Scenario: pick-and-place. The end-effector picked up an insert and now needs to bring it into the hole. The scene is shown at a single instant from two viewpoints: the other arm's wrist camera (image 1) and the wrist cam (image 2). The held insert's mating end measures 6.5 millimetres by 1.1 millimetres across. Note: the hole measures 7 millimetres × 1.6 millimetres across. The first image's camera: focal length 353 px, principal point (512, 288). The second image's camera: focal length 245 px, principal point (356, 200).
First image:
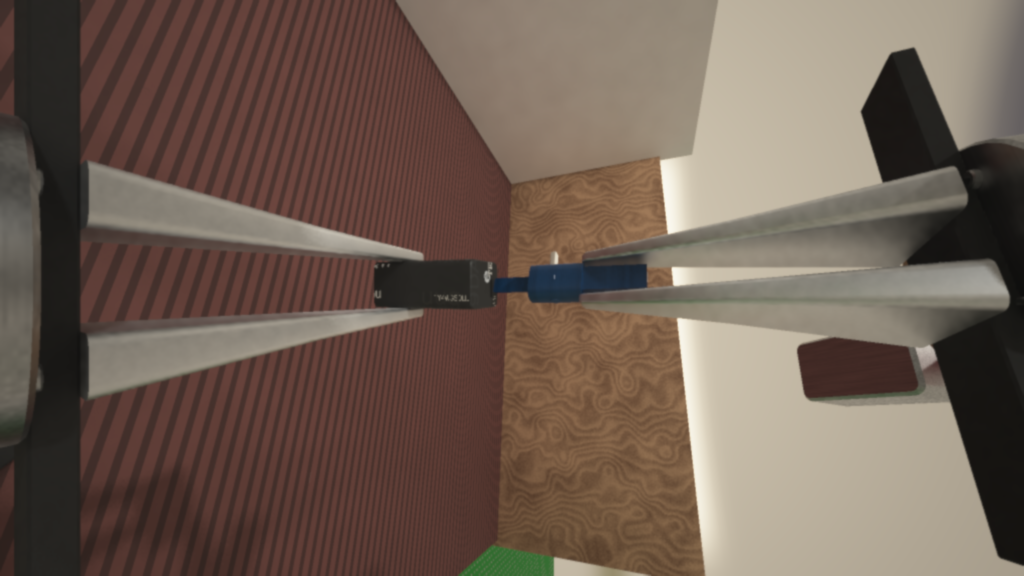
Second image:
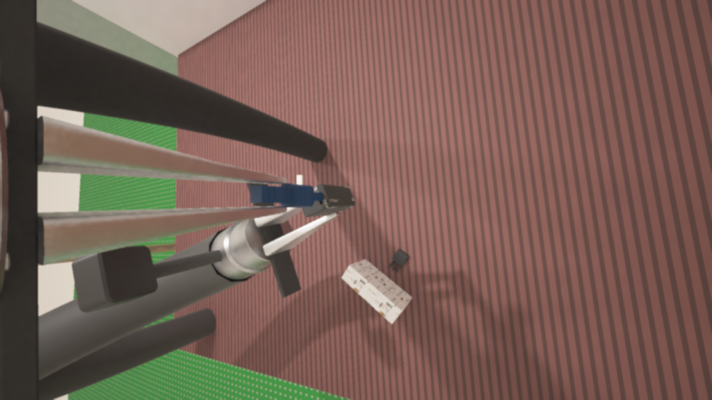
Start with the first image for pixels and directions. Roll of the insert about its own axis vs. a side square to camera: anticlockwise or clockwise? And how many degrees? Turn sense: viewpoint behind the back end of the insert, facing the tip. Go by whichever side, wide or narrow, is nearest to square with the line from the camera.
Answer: Unclear from this view: probably between 48° clockwise and 17° clockwise. A closer look or another angle would help.
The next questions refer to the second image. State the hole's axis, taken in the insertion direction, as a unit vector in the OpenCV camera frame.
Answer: [0.42, -0.01, 0.91]
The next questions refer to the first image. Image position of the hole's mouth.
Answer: (491, 288)
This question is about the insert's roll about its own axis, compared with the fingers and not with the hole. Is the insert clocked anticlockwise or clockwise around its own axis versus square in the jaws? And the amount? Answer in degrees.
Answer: Hard to tell from this view: probably between 8° clockwise and 23° anticlockwise. I'd look again from closer, or from another side.
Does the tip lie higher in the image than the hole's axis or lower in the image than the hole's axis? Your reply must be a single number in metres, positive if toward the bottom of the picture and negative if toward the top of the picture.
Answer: -0.0012
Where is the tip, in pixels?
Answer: (494, 285)
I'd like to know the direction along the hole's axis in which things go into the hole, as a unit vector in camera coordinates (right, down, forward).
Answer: [-0.94, 0.00, 0.35]
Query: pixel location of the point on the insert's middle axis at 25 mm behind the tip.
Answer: (551, 283)
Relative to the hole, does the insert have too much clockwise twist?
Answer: Yes.
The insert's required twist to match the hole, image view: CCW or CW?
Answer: CCW
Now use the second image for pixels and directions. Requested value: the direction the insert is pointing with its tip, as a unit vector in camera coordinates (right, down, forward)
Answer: [0.45, 0.01, 0.89]
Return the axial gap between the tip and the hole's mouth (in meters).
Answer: 0.0002
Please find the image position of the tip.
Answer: (322, 196)
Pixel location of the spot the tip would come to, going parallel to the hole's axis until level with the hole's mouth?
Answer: (322, 196)
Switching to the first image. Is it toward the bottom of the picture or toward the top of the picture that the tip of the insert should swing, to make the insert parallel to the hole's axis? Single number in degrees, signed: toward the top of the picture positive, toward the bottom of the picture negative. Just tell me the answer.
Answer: +2
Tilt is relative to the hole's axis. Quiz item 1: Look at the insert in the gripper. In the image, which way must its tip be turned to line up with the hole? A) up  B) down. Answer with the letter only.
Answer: A
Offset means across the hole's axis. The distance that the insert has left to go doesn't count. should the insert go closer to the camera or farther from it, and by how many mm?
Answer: closer to the camera, 2.8 mm
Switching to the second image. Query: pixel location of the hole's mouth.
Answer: (319, 199)
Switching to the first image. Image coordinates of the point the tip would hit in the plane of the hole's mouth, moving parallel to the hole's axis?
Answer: (494, 285)
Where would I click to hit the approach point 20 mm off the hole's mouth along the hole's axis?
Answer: (537, 288)
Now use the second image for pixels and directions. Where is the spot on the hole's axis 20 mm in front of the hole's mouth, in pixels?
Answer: (303, 199)
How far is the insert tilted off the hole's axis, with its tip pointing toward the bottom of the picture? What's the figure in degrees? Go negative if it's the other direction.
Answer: +1
